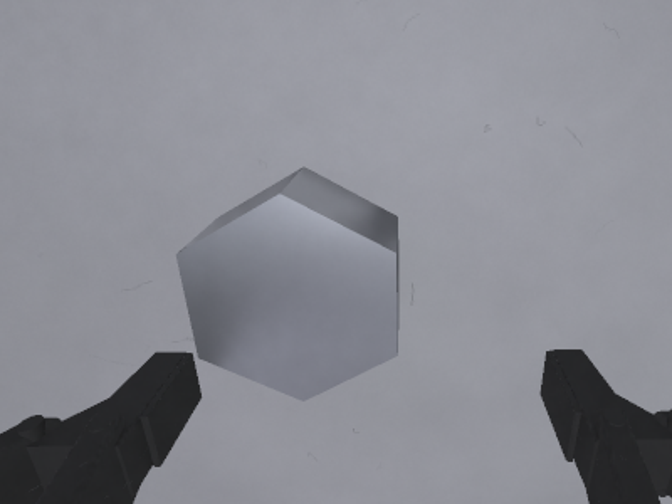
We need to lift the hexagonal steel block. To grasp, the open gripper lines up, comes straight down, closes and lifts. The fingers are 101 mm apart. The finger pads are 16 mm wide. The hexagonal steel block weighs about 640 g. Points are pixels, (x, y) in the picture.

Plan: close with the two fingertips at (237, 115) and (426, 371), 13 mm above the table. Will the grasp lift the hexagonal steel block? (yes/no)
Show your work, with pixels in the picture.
Way in: clear.
The fingers overlap it by 14 mm from their tips.
Width at the pads: 58 mm
Once gripped, the pads press on it head-on.
Weight: about 640 g
Center of mass: (303, 283), 15 mm horizontally from the middle of where it's gripped
The pads can hold that.
Answer: yes
